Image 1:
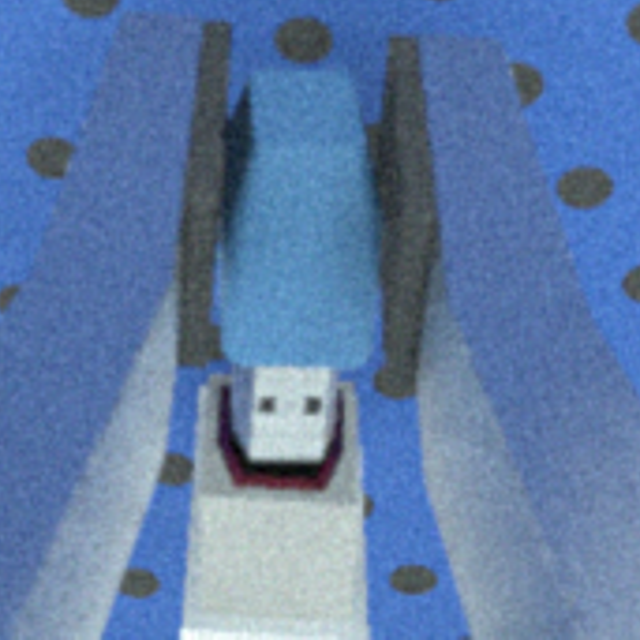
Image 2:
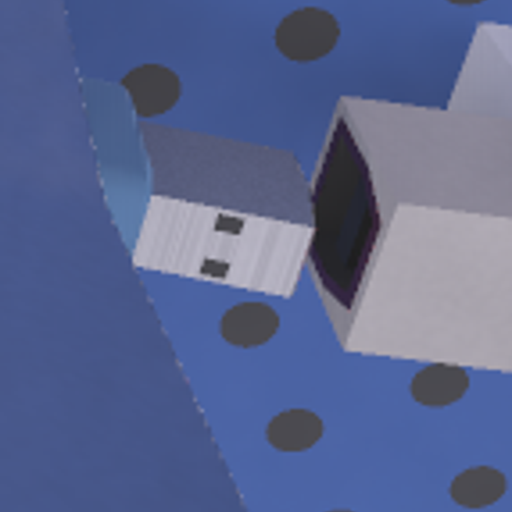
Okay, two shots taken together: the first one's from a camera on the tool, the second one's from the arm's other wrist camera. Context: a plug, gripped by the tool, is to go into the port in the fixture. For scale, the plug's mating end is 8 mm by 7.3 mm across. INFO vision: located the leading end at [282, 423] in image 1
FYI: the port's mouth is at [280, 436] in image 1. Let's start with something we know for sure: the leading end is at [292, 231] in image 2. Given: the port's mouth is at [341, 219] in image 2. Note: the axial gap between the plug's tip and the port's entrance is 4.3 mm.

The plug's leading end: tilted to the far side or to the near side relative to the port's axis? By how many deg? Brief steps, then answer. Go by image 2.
If it were straight, the plug would be seen about 68° from end-on
It's seen about 70° from end-on
Its back end leans 70 - 68 = 2° to the far side, so its leading end points to the near side
Final answer: 2° to the near side
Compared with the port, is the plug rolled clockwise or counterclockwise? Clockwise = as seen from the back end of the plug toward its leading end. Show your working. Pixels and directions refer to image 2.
Across its leading end, its midline runs from [276, 279] to [309, 182]
Matched to the port, that would run from [275, 276] to [310, 184]
So it's rolled about 4° counterclockwise
Final answer: Counterclockwise
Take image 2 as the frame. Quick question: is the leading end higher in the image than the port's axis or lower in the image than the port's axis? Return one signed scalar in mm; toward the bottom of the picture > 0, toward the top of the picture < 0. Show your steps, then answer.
Leading end at [292, 231], port at [341, 219]
Gap along the axis ≈ 4.3 mm
Pushed straight in, it lands at [352, 239]
Its miss has a component of 18.1 px toward the bottom of the picture
Scale that way ≈ 14.9 px/mm
Offset = 18.1 / 14.9 = 1.2 mm
Final answer: 1.2
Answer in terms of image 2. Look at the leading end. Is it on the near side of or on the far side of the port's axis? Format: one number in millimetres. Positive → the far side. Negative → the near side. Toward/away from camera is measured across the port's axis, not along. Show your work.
Image 2: leading end at [292, 231], port at [341, 219]
Image 1: leading end at [282, 423], port at [280, 436]
Let g be the gap along the axis, d the offset away from image 2's camera, and s the offset downward in image 2
s ≈ 1.2 mm
In image 2 it looks 3.2 mm out along the axis: 0.91 g + 0.4 d = 3.2
In image 1 it looks 0.2 mm across the axis (right is positive): -0.62 d - 0.79 s = 0.2
Solving: g = 4.3 mm, d = -1.9 mm
Final answer: -1.9
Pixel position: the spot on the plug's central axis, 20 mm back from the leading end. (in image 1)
[297, 223]
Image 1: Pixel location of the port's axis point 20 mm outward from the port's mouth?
[286, 257]
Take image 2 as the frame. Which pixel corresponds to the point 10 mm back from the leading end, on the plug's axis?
[150, 201]
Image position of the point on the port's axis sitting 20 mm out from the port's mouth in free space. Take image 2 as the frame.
[63, 182]
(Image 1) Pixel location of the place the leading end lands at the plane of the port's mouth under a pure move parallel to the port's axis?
[281, 459]
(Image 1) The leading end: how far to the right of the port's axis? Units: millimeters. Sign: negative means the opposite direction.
0.2
